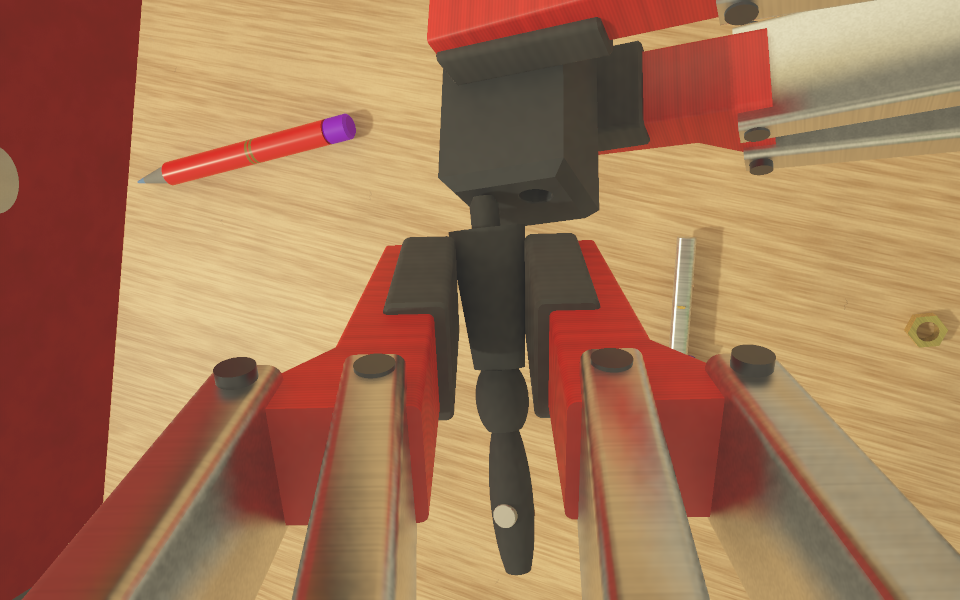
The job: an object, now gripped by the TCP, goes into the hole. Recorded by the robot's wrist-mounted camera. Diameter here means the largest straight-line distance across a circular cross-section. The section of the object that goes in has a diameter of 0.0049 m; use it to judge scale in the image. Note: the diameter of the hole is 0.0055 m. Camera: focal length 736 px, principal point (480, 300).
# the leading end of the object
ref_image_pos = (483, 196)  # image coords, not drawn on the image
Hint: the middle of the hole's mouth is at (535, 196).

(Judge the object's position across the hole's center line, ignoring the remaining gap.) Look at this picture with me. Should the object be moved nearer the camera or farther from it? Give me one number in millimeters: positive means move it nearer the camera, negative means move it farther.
-1.5 mm
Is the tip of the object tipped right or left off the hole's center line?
left
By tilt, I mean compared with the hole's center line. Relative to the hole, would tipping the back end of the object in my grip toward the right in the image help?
No
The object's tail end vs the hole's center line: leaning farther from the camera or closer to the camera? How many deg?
farther, 19.2 deg
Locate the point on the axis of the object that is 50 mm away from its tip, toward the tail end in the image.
(510, 489)
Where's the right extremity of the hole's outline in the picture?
(552, 196)
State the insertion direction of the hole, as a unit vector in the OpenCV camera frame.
[0.03, -0.96, 0.27]
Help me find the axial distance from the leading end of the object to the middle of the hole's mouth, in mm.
0.7 mm
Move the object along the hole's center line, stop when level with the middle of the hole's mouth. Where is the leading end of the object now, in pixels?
(483, 192)
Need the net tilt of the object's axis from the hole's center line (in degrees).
20.2 deg
